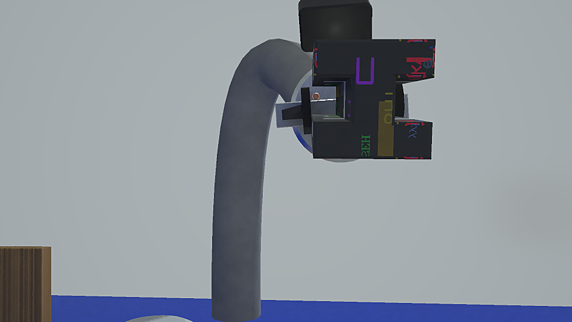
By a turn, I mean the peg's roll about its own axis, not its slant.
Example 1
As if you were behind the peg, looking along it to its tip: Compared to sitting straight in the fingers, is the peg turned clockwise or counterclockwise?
Counterclockwise

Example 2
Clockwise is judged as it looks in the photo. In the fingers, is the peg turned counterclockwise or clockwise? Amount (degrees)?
Clockwise, 4 degrees
